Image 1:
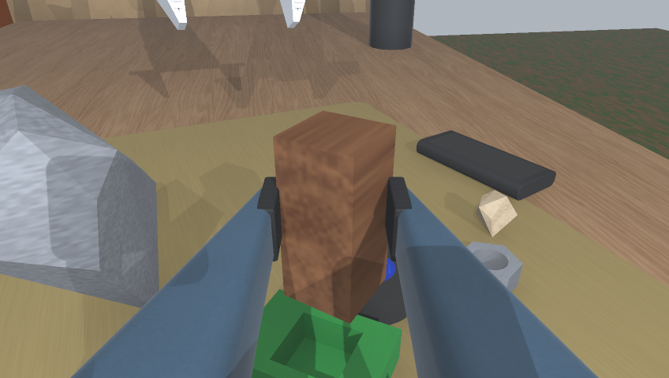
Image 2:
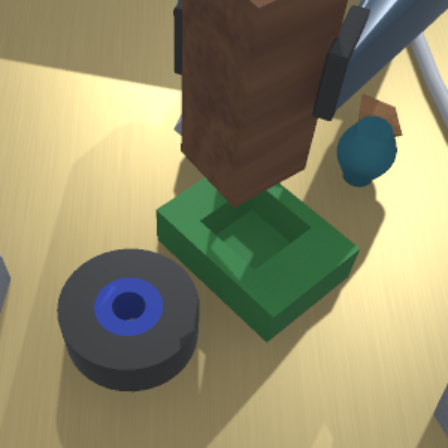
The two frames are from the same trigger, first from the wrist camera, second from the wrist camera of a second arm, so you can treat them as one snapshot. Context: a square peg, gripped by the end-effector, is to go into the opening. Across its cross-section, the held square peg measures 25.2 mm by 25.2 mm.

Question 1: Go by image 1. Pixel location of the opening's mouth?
[318, 345]
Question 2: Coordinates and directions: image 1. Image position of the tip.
[336, 286]
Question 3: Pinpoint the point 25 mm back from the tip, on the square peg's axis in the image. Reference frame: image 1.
[336, 224]
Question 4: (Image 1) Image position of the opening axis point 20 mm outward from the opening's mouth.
[316, 304]
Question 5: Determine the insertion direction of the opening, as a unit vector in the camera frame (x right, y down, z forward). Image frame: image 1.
[0.00, 0.88, 0.48]
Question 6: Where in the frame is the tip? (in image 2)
[242, 160]
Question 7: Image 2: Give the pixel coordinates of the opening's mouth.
[255, 224]
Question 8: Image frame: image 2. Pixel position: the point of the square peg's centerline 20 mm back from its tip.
[250, 102]
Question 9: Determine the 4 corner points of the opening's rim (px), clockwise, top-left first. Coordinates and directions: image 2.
[199, 220], [256, 181], [311, 227], [254, 270]
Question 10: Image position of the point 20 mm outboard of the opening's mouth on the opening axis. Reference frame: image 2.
[263, 179]
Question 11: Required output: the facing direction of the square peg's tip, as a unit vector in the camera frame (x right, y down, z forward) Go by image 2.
[-0.01, 0.46, 0.89]
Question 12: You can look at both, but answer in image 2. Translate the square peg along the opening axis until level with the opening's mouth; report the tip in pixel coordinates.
[234, 221]
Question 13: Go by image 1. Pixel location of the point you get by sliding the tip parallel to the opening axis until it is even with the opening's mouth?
[336, 341]
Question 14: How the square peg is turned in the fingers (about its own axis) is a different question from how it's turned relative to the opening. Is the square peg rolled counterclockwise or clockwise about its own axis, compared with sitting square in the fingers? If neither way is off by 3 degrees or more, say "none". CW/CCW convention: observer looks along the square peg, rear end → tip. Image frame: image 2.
Clockwise
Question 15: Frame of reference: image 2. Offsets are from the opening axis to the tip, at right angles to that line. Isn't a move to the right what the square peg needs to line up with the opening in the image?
Yes
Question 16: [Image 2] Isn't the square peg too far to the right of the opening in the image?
No
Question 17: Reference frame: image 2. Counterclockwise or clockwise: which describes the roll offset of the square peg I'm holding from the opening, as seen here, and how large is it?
Clockwise, 6.4°.
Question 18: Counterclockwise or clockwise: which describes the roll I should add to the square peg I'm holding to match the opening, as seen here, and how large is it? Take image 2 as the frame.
Counterclockwise, 6.4°.
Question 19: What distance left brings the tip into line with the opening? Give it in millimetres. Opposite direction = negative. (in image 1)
6.6
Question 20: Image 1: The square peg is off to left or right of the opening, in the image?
Right
